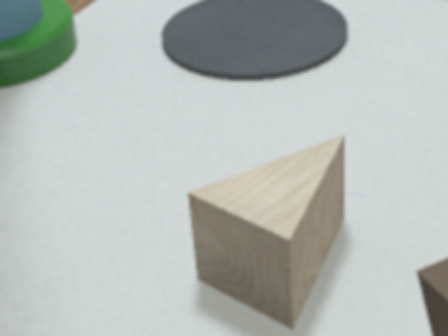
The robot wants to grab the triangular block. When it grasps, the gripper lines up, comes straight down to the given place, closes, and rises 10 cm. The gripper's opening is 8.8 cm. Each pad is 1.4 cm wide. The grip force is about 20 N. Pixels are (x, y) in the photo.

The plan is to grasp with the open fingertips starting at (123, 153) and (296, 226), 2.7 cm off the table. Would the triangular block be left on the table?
Yes
